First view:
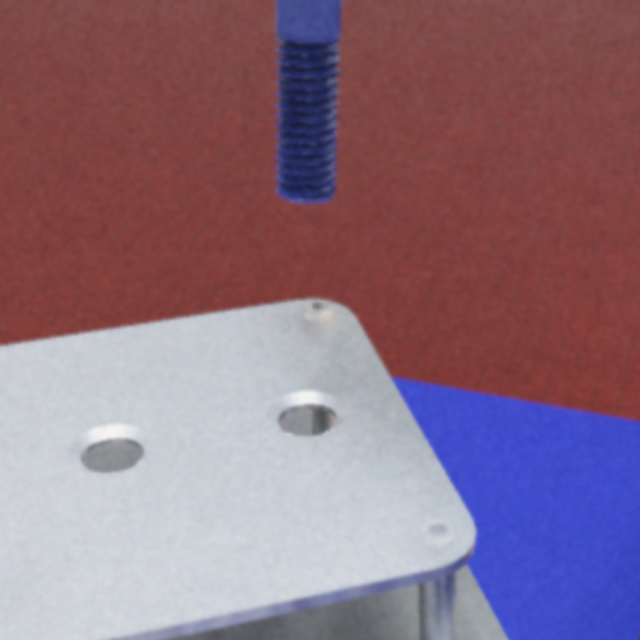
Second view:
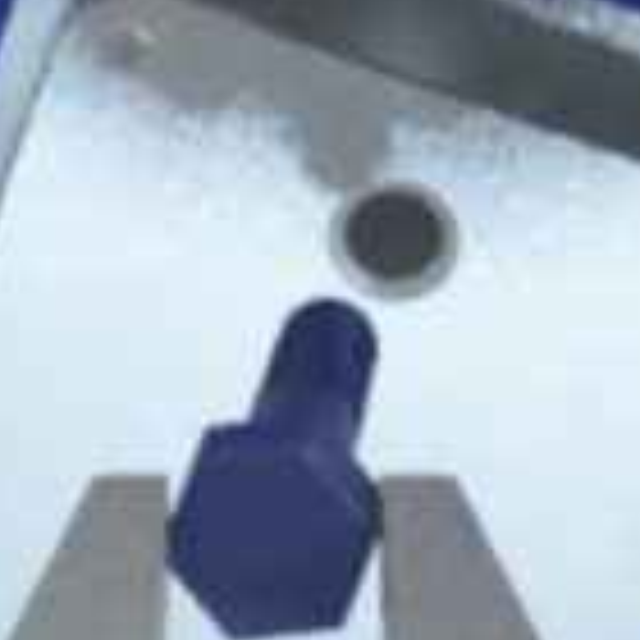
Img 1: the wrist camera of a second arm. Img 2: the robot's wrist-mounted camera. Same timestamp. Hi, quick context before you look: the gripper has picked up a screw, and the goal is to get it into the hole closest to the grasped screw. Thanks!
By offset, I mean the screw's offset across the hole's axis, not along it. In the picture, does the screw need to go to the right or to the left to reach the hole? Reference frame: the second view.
It needs to go to the right.
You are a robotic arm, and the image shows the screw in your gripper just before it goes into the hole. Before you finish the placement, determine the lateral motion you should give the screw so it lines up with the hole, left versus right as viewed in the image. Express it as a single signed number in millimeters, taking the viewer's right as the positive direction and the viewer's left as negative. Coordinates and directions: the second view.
+4.4 mm
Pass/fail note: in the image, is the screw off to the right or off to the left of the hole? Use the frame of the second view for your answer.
Off to the left
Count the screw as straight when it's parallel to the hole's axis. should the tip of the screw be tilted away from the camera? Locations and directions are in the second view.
no
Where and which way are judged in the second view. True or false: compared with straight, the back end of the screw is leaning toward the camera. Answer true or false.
true
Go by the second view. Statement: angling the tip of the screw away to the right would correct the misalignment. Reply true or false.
false
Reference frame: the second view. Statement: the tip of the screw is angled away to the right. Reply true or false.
true
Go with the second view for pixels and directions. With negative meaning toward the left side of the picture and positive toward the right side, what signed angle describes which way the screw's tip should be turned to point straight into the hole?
-3°
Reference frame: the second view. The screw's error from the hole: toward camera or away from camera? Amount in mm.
Toward camera, 4.7 mm.
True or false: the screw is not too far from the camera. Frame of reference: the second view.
True
